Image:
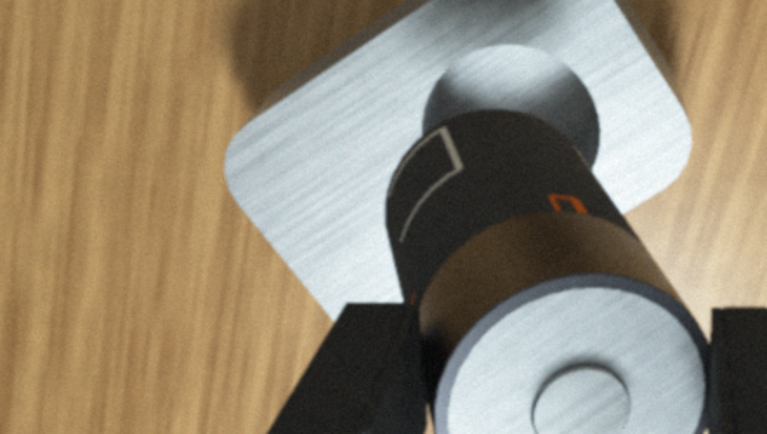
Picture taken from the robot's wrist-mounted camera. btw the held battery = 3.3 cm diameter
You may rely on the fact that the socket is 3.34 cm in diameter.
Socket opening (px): (511, 133)
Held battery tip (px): (490, 210)
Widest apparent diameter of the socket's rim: 180 px
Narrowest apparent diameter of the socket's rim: 171 px
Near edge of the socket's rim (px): (527, 47)
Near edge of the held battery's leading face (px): (509, 109)
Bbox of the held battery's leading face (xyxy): [383, 108, 593, 305]
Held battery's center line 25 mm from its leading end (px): (520, 276)
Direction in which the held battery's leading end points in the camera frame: [-0.25, -0.42, 0.87]
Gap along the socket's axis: 41.4 mm
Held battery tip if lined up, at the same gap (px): (497, 212)
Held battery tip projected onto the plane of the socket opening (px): (506, 131)

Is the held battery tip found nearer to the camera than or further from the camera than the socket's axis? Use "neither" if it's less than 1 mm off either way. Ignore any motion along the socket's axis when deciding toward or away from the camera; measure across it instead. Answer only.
neither

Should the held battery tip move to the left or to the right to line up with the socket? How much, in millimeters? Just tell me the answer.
1.0 mm right

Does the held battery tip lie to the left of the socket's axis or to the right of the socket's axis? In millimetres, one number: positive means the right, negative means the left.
-1.0

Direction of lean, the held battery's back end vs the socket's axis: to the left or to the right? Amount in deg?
13° right

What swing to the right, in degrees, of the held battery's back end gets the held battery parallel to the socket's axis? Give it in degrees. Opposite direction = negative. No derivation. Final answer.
-13
